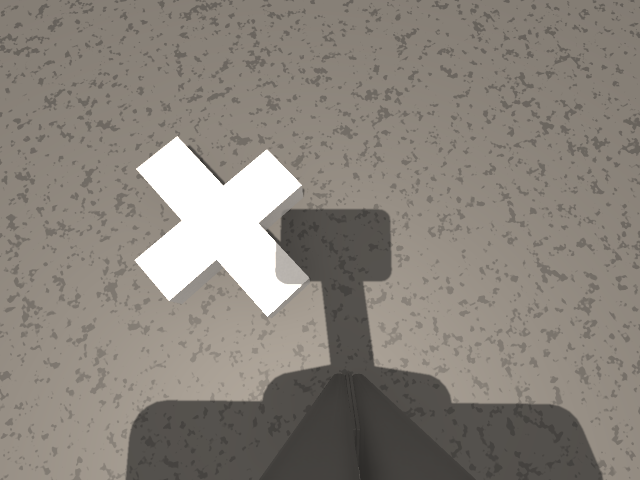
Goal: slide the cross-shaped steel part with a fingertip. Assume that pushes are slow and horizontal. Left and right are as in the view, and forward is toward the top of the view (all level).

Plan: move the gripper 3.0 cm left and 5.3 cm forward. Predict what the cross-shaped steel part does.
It slides, and turns counterclockwise by about 15° (seen from above).

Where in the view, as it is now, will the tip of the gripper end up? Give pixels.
[261, 229]

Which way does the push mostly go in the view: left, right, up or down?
up

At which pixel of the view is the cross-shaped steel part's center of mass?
[224, 226]
